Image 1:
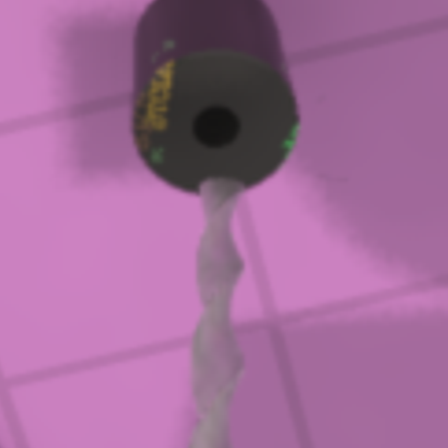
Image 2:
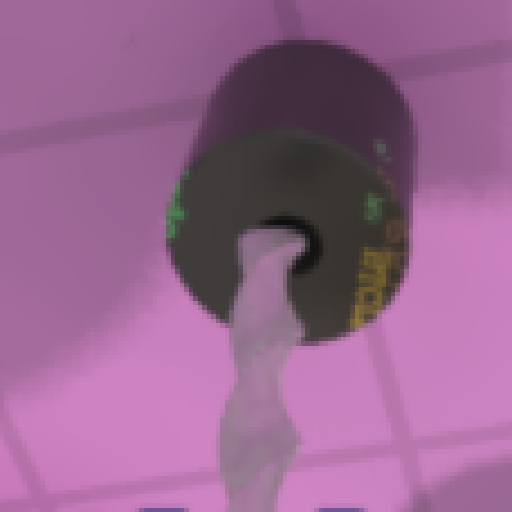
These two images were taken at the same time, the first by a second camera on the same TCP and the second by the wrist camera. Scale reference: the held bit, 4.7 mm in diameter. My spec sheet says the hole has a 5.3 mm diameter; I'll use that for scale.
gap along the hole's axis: 5.8 mm
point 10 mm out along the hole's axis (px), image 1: (222, 183)
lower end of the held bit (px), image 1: (222, 187)
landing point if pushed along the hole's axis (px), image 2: (282, 204)
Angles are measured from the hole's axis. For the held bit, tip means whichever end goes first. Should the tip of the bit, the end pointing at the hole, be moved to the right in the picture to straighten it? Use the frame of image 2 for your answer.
Yes
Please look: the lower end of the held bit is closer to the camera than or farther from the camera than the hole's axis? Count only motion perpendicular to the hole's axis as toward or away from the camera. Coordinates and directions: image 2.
closer
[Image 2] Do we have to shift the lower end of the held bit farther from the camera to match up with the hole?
yes
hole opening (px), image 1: (216, 127)
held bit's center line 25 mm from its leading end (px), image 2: (259, 461)
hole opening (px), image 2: (287, 246)
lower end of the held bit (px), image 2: (272, 242)
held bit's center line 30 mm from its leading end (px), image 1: (215, 428)
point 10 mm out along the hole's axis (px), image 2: (272, 316)
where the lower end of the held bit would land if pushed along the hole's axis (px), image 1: (218, 154)
